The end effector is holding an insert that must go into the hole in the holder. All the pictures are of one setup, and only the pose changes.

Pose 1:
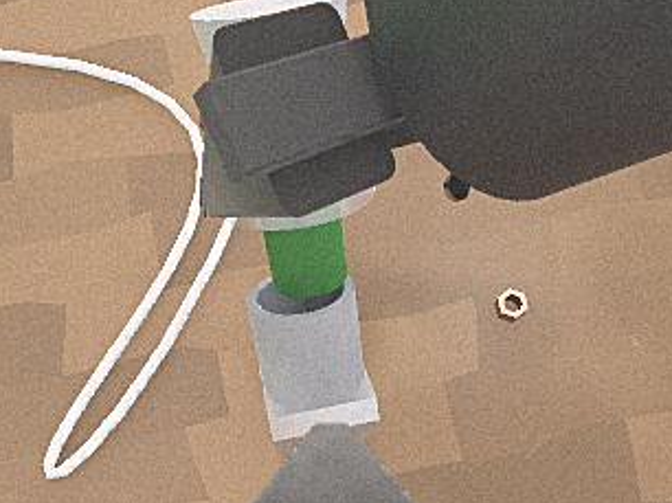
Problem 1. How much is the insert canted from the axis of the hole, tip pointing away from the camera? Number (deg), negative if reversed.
0
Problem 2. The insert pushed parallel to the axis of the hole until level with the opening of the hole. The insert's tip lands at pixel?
(310, 281)

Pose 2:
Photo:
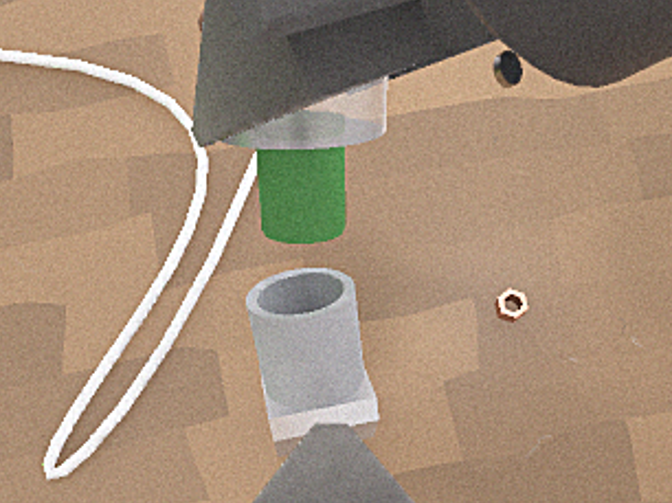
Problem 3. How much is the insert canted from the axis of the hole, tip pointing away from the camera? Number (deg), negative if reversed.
-4
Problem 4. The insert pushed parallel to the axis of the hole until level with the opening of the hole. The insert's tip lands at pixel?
(314, 298)

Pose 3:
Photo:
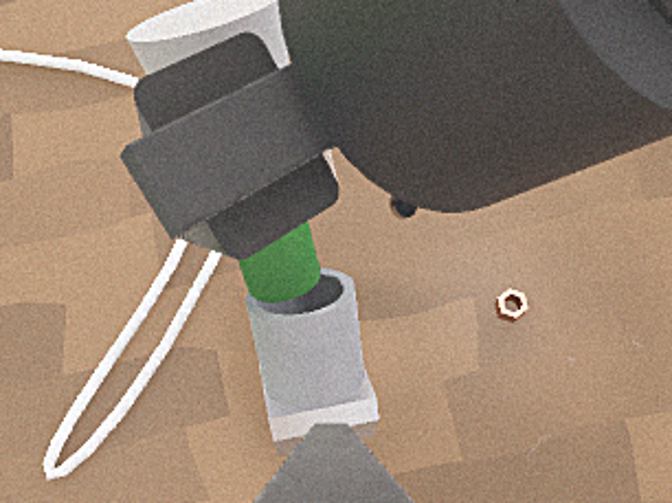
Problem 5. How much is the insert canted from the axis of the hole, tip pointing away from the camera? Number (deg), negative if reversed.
3
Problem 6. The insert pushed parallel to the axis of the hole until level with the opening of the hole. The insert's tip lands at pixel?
(285, 286)

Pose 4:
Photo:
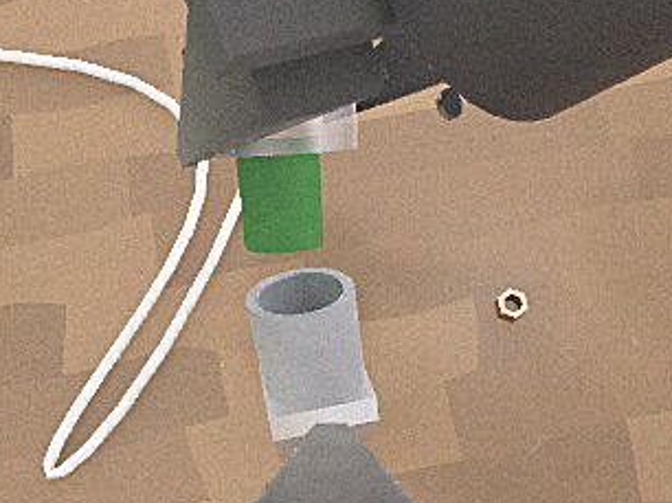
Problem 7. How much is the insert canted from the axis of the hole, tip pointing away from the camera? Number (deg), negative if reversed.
-13
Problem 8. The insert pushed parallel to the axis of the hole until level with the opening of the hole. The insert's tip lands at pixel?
(292, 289)

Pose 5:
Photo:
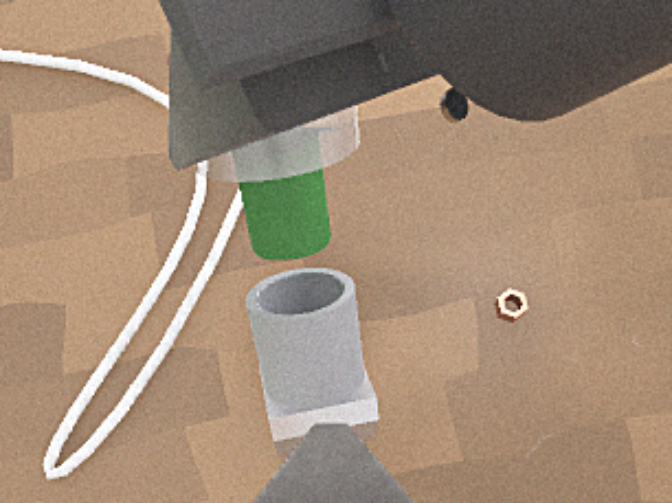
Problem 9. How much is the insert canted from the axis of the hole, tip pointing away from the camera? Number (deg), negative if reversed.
0
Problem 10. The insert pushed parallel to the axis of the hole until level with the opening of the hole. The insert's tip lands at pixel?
(299, 292)
